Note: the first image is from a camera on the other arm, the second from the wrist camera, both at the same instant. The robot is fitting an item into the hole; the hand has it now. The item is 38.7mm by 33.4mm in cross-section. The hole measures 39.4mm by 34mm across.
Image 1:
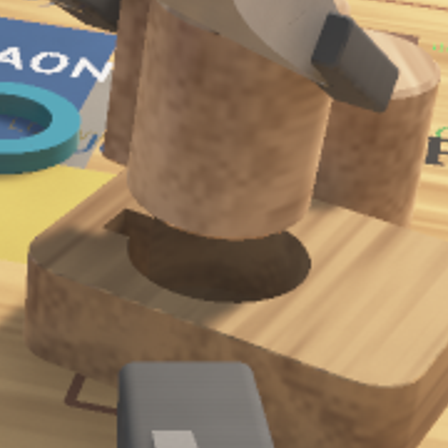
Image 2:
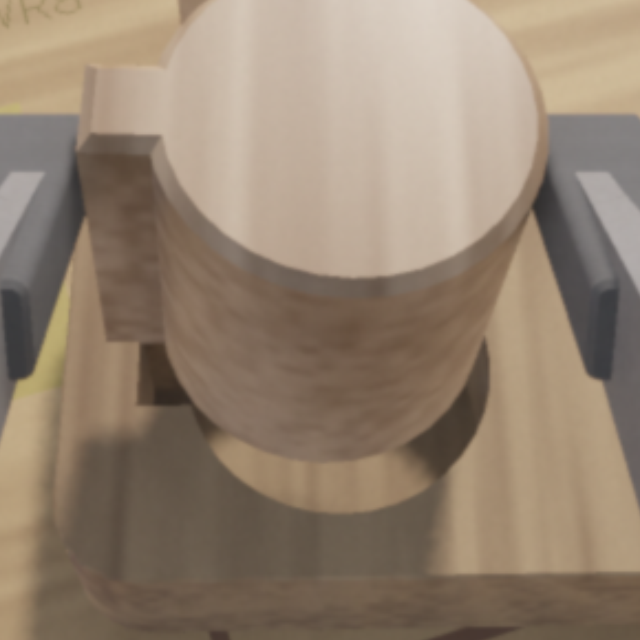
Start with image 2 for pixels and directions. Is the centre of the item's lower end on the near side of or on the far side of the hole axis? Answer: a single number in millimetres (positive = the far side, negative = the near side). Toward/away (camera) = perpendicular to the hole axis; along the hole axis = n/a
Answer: 0.4

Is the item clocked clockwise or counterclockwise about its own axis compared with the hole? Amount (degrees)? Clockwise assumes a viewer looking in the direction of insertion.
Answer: clockwise, 1°

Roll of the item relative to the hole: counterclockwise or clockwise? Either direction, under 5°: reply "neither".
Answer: neither

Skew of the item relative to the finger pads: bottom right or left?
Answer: left

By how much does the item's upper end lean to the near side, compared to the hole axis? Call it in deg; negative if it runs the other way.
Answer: 1

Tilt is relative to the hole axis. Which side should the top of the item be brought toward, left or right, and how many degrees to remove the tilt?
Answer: Left, 3°

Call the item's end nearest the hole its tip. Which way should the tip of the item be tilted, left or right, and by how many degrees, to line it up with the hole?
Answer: Right, 3 degrees
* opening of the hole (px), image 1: [218, 253]
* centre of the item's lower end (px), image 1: [217, 193]
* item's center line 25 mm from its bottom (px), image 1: [238, 68]
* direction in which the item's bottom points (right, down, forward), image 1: [-0.09, 0.79, 0.60]
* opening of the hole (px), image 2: [338, 363]
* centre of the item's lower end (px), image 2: [320, 312]
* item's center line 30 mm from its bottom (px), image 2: [341, 166]
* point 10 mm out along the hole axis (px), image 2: [339, 324]
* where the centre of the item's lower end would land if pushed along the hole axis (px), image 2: [320, 359]
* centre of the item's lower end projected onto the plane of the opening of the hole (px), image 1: [210, 249]
